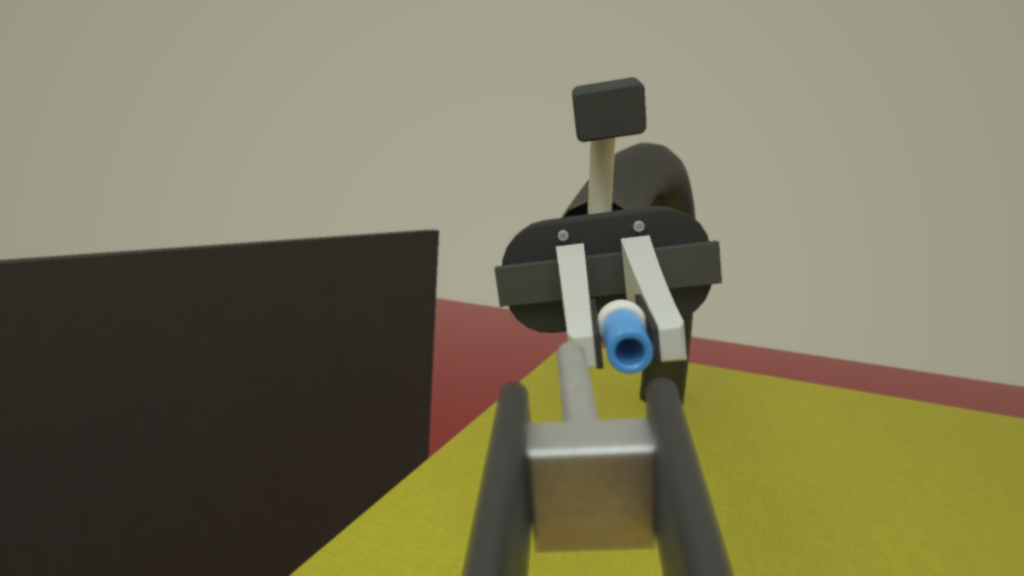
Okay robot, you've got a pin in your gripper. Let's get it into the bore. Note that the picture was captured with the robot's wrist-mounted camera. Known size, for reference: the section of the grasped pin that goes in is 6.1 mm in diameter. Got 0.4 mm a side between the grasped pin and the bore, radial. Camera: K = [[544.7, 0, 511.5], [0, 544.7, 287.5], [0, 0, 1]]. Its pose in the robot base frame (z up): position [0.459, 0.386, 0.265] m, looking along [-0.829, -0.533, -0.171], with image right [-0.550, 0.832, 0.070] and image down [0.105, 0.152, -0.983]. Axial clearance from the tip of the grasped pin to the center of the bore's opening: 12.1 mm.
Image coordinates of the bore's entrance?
(629, 352)
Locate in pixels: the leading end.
(570, 353)
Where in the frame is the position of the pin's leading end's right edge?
(581, 351)
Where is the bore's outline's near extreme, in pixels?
(628, 338)
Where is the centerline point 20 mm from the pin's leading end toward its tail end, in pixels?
(577, 400)
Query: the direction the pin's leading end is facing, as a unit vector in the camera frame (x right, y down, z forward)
[0.04, -0.32, 0.95]
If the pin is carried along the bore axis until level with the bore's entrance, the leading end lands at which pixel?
(571, 337)
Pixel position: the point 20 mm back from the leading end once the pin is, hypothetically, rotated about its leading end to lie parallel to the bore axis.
(569, 387)
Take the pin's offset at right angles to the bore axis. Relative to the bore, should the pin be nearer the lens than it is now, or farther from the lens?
Farther
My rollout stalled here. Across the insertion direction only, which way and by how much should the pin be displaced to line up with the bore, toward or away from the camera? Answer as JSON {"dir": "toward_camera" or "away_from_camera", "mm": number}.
{"dir": "away_from_camera", "mm": 5.4}
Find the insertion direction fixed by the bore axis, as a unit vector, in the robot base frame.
[-0.89, -0.45, 0.03]
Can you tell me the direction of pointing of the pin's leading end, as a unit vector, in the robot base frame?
[-0.84, -0.52, 0.15]
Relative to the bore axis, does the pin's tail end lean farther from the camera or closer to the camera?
Farther
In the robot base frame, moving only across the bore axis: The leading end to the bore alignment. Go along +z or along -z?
-z
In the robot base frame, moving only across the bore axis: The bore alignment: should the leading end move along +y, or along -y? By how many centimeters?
1.25 cm +y
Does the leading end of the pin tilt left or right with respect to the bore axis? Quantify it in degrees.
3 deg left
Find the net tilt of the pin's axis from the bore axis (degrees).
9
